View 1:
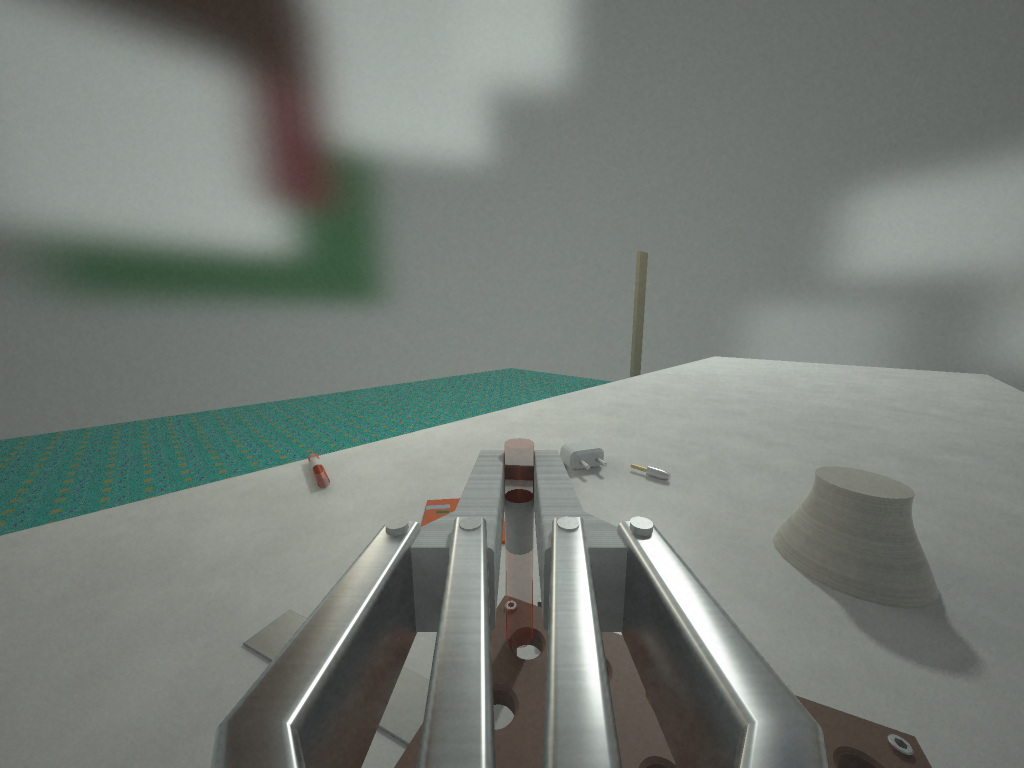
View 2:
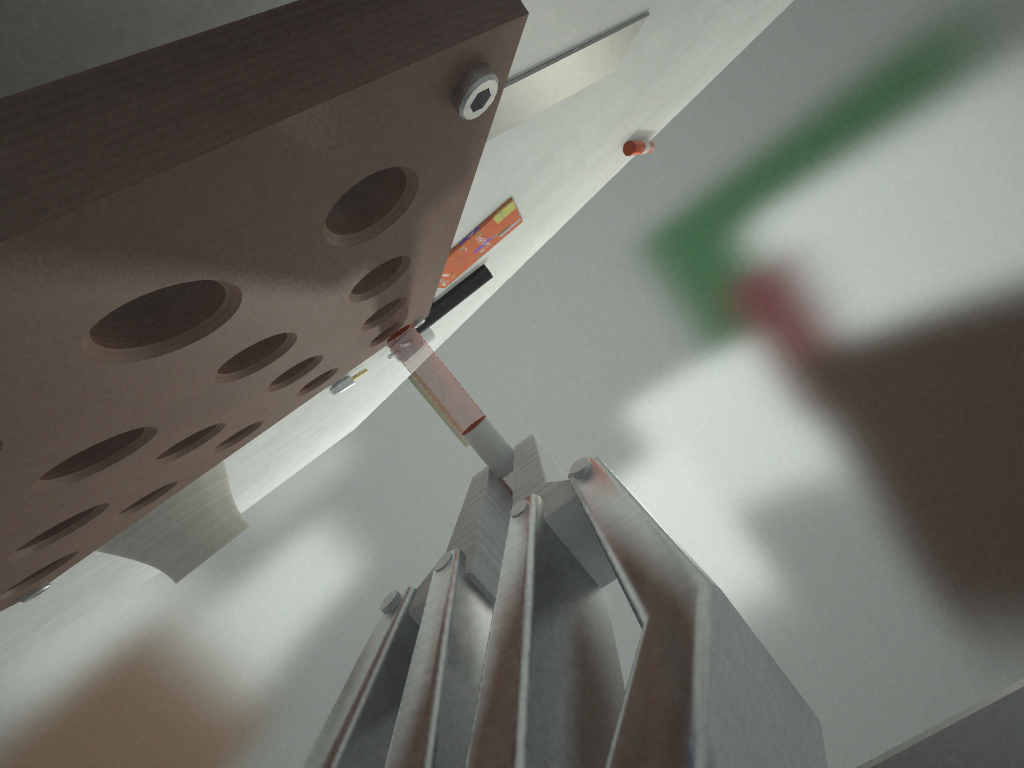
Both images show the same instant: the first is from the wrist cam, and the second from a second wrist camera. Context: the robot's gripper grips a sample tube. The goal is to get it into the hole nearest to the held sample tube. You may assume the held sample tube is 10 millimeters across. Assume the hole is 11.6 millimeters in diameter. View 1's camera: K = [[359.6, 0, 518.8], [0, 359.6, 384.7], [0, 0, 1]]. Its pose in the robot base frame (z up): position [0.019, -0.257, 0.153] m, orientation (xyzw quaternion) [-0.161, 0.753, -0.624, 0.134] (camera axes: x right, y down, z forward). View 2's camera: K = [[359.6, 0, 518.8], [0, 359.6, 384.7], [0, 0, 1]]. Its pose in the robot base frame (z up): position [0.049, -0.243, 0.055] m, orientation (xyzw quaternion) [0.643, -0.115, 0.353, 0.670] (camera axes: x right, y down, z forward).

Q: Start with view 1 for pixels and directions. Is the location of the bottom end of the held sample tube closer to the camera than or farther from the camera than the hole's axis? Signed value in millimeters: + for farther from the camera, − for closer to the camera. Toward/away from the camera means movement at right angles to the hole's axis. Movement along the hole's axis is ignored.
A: 0
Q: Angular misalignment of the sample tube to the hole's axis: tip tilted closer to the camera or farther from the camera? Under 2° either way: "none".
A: none
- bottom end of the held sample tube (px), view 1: (519, 637)
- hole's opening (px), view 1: (527, 642)
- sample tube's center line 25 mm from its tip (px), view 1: (519, 577)
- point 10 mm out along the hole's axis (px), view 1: (527, 619)
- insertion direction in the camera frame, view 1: [0.00, 0.98, 0.18]
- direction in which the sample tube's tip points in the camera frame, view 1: [0.00, 0.98, 0.18]
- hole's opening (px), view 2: (386, 334)
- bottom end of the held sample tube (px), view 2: (398, 333)
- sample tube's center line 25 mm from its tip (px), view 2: (449, 395)
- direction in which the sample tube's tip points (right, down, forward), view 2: [-0.61, -0.78, -0.15]
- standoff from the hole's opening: 2 mm
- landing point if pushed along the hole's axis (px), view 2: (394, 328)
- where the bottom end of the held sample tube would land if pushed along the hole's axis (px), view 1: (519, 641)
